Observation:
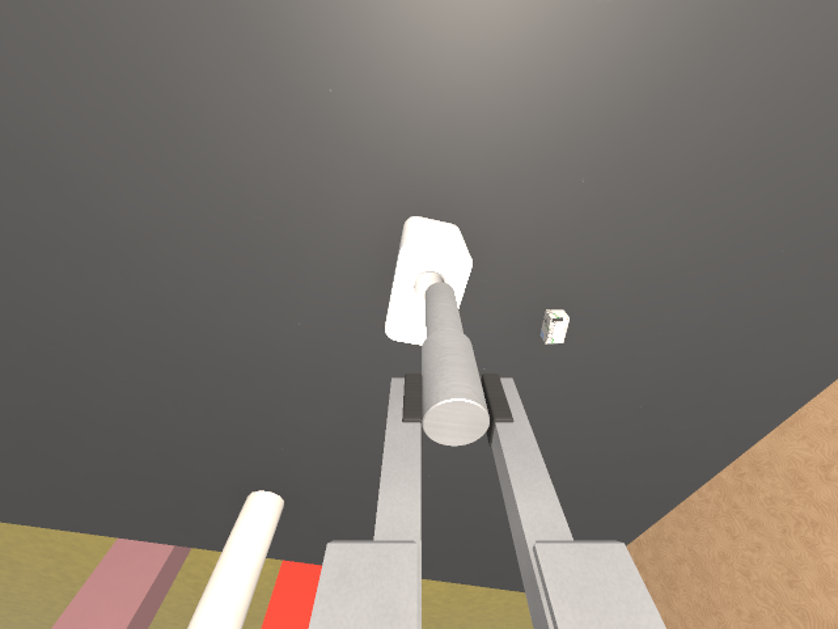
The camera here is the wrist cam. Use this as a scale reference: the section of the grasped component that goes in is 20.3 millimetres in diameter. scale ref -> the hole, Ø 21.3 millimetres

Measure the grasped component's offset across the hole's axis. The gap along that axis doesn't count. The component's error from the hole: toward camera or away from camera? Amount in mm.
Away from camera, 5 mm.

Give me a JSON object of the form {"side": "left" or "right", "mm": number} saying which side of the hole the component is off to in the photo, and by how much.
{"side": "right", "mm": 6}
